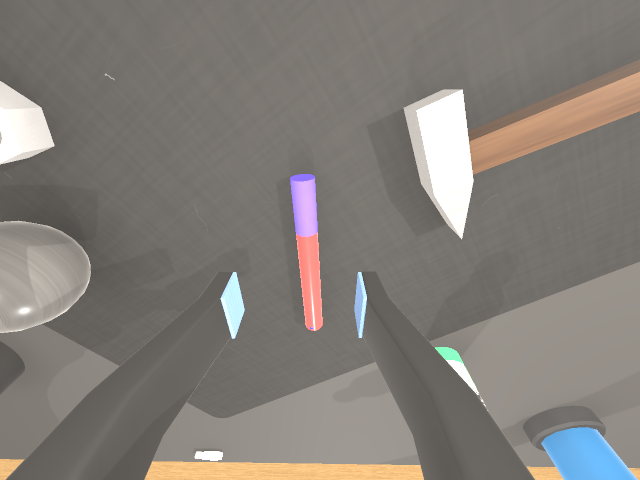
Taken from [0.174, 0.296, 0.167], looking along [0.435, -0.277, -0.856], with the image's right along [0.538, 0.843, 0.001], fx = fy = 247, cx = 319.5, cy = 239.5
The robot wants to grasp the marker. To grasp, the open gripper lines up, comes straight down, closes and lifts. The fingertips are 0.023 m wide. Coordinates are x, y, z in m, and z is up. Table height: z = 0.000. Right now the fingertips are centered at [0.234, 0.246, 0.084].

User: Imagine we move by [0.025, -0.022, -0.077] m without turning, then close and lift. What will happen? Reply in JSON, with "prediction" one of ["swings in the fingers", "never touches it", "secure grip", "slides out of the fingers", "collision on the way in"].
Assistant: {"prediction": "secure grip"}
